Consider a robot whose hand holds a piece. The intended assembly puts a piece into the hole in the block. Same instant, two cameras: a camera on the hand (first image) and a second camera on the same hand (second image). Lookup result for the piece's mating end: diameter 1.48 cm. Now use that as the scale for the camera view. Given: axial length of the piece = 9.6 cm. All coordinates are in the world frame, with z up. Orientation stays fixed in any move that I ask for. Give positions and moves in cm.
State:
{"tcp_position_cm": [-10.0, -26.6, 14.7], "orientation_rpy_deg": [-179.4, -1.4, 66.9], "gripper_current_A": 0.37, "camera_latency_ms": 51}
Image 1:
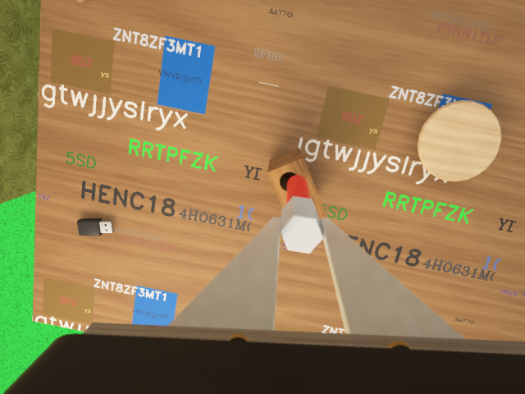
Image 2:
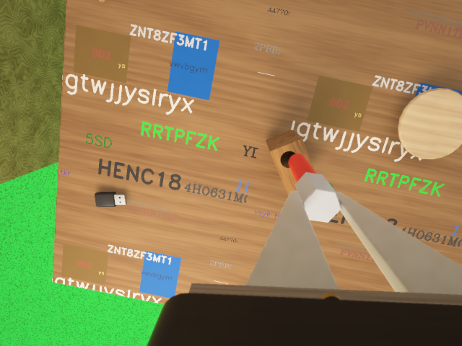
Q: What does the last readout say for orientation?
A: [-179.4, -1.4, 66.9]
